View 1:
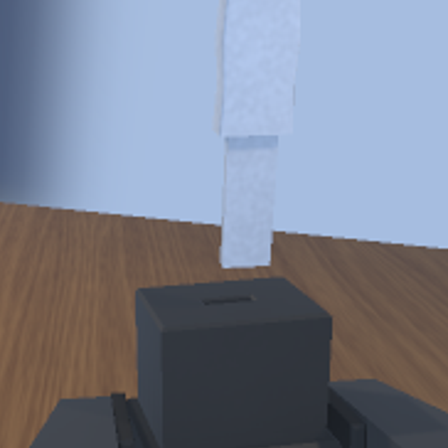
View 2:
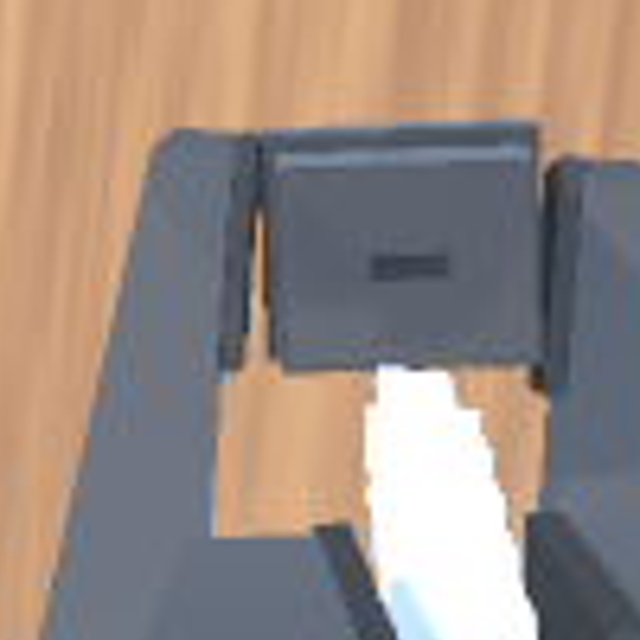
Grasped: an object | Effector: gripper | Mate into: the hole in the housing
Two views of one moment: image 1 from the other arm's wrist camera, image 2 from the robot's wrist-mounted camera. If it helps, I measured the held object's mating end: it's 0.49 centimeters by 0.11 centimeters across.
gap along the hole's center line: 5.9 mm
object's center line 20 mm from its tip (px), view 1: (256, 62)
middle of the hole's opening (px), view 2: (409, 268)
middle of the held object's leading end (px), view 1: (244, 265)
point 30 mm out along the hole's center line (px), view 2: (433, 330)
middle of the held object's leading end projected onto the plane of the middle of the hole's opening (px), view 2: (408, 363)
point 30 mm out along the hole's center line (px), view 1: (231, 13)
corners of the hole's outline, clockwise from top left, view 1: (202, 299), (249, 295), (254, 299), (206, 304)
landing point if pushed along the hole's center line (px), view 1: (243, 319)
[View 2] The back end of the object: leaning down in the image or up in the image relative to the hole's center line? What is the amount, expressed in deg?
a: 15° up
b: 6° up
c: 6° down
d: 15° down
c
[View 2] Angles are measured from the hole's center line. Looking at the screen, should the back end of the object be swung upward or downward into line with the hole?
upward
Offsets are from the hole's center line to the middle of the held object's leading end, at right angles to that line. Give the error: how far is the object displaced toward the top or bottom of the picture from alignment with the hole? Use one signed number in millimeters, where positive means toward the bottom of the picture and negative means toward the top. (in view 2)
+6.8 mm
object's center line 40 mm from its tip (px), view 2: (449, 588)
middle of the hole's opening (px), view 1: (228, 299)
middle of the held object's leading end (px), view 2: (411, 377)
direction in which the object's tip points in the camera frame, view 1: [0.02, 0.89, 0.45]
